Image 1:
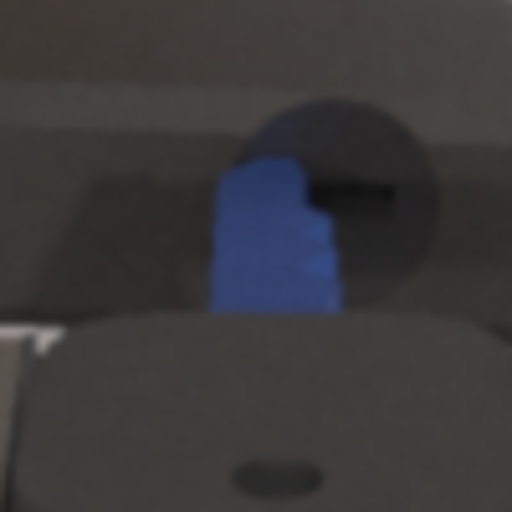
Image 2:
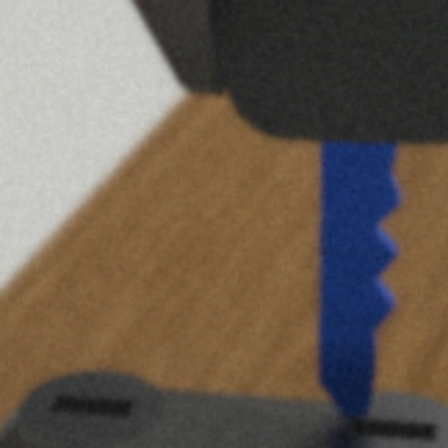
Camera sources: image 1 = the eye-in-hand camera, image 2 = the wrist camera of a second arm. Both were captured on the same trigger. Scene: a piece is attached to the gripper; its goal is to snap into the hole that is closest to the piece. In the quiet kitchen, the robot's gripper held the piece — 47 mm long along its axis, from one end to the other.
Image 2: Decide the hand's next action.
Twist the piece 2 deg clockwise, as seen from its rear end. Shift the piece 3.4 mm right and 1.7 mm toward the camera. Then guide it straight in.
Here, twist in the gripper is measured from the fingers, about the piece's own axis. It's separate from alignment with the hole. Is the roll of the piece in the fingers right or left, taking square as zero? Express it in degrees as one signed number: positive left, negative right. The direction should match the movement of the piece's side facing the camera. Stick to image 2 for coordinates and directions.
0
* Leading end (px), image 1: (277, 179)
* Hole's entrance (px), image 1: (333, 204)
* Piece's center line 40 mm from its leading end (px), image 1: (277, 489)
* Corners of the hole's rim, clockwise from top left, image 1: (274, 178), (393, 183), (391, 230), (272, 225)
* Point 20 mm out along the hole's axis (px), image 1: (345, 342)
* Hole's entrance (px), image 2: (394, 429)
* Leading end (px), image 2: (356, 409)
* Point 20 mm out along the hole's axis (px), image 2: (403, 209)
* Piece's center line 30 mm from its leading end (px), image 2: (363, 74)
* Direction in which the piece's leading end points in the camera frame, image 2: [-0.01, 0.98, 0.22]
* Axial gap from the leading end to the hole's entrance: 0.7 mm
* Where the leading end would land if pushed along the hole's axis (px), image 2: (356, 417)
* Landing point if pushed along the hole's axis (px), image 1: (277, 175)
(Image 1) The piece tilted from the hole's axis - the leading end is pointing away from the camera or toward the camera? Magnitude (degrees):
Away, 1 deg
